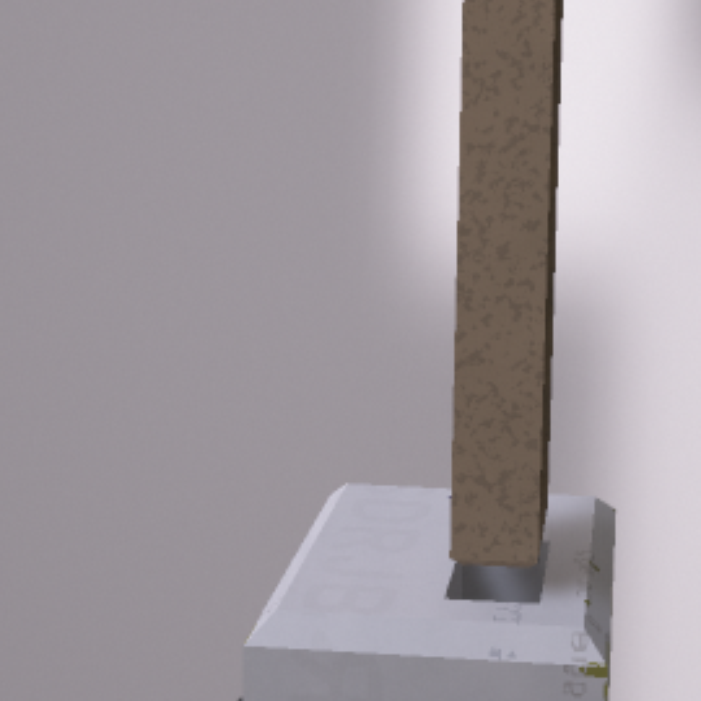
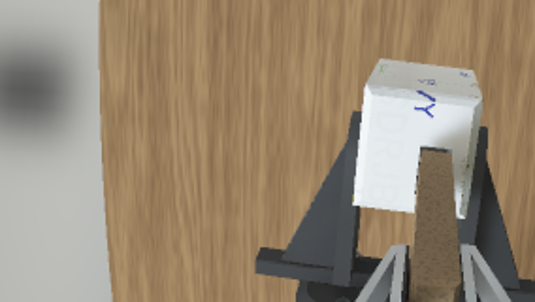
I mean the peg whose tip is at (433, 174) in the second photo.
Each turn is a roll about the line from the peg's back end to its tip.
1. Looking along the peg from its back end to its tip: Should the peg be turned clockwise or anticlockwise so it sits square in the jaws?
anticlockwise
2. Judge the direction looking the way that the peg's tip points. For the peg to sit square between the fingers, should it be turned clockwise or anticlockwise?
anticlockwise
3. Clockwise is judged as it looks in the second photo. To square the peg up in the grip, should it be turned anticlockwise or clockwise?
anticlockwise
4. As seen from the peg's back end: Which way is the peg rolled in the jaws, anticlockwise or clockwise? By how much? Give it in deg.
clockwise, 7°
